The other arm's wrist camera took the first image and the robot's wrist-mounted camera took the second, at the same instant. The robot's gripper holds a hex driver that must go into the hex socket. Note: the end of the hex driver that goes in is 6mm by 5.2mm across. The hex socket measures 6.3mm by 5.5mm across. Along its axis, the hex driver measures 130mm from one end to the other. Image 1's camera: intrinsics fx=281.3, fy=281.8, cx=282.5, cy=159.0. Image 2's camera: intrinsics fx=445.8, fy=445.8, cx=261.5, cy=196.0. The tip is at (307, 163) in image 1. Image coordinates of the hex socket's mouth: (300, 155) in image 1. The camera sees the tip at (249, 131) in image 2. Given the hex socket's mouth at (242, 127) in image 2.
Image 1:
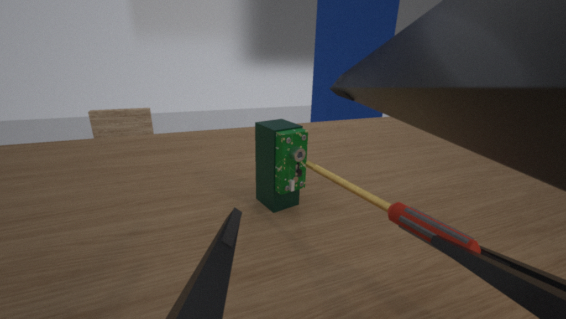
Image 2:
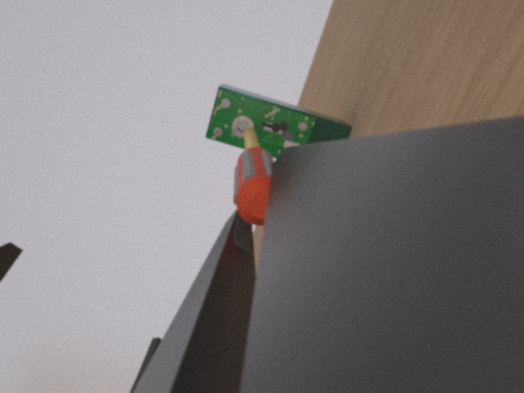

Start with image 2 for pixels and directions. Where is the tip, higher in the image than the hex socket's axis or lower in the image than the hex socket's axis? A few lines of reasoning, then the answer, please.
Tip at (249, 131), hex socket at (242, 127)
Gap along the axis ≈ 10.5 mm
Pushed straight in, it lands at (250, 129)
Its miss has a component of 1.9 px down in the image
Scale that way ≈ 1.83 px/mm
Offset = 1.9 / 1.83 = 1.0 mm
Final answer: Lower
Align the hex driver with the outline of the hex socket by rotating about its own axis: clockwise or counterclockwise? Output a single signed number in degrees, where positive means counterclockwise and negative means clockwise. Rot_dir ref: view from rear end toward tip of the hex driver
+21
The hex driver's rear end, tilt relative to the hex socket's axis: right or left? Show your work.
Tip at (249, 131)
50 mm back along its center line: (252, 148)
If it were straight, that would be at (247, 149)
The difference has a component of 5.1 px right
At about 2.39 px/mm, that's 5.1 / 2.39 = 2.1 mm
Its rear end leans asin(2.1 / 50) = 2° that way, so its tip points left
Final answer: Right
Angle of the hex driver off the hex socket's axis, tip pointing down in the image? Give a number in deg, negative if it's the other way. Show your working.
Tip at (249, 131)
50 mm back along its center line: (252, 148)
If it were straight, that would be at (247, 149)
The difference has a component of 0.9 px up in the image
At about 2.36 px/mm, that's 0.9 / 2.36 = 0.4 mm
Its rear end leans asin(0.4 / 50) = 0° that way
Final answer: 0
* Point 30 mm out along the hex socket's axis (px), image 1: (323, 166)
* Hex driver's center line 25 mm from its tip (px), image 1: (328, 175)
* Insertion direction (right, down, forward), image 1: [-0.56, -0.31, 0.77]
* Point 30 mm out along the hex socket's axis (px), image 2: (240, 135)
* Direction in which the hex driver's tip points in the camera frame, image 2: [-0.05, -0.28, 0.96]
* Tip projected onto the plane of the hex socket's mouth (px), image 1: (300, 159)
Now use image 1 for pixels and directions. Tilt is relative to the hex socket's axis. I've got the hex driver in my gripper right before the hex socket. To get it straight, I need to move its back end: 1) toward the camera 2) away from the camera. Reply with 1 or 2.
1
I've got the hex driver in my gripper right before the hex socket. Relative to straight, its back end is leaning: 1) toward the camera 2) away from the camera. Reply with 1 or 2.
2
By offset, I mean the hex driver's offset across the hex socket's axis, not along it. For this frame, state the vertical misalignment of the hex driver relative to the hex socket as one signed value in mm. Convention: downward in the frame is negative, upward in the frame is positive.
-3.5 mm
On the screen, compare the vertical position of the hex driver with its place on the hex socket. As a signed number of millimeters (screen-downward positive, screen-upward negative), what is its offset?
+3.5 mm
